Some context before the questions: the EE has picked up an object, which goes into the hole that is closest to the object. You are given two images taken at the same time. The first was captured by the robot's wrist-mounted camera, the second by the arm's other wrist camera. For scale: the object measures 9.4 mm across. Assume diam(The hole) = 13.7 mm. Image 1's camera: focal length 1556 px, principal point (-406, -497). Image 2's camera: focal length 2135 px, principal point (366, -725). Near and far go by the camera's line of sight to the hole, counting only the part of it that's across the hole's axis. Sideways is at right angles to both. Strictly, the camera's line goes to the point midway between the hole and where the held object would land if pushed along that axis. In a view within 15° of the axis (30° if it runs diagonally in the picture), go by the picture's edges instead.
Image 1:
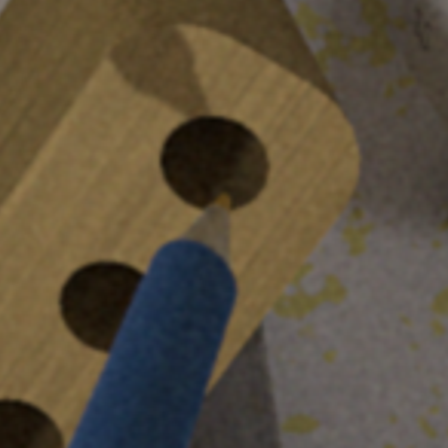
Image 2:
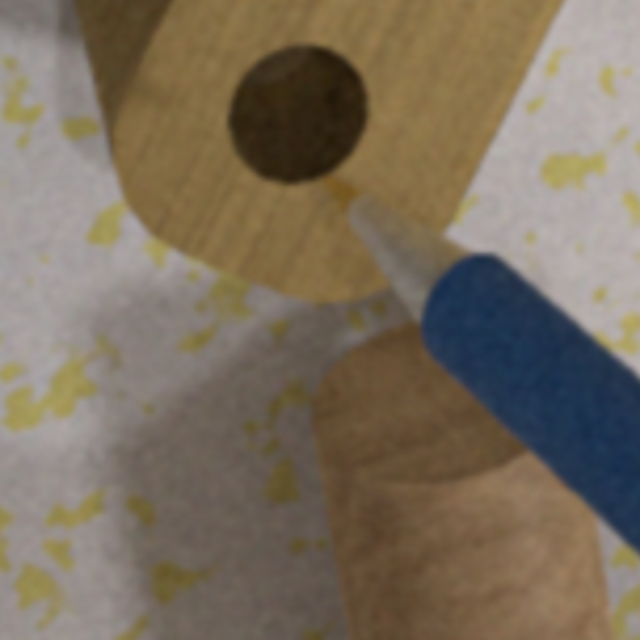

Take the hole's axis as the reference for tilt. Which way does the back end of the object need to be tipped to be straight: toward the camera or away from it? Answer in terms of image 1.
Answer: The back end needs to be tipped away from the camera.
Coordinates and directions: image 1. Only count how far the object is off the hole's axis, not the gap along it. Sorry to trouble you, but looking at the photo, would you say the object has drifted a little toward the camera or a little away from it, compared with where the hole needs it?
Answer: toward
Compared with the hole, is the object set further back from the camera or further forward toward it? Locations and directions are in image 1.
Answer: Further forward
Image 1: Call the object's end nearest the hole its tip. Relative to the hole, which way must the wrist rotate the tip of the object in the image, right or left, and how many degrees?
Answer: Left, 16.7 degrees
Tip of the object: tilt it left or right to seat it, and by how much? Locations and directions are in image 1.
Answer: Left by 16.7°
